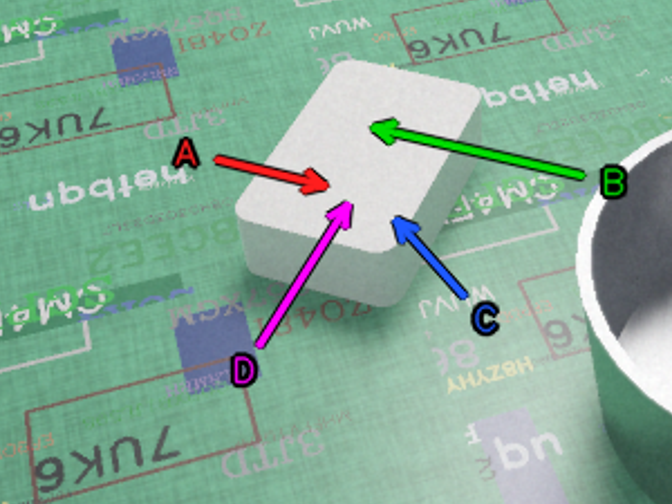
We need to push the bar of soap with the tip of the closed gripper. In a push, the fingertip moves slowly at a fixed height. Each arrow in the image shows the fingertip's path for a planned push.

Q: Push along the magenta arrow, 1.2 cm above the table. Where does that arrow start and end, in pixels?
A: From [259, 344] to [347, 205]

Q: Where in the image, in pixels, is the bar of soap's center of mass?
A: [366, 176]

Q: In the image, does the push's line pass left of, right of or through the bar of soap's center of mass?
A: Through it

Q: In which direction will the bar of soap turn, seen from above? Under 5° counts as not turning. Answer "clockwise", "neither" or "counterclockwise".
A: neither
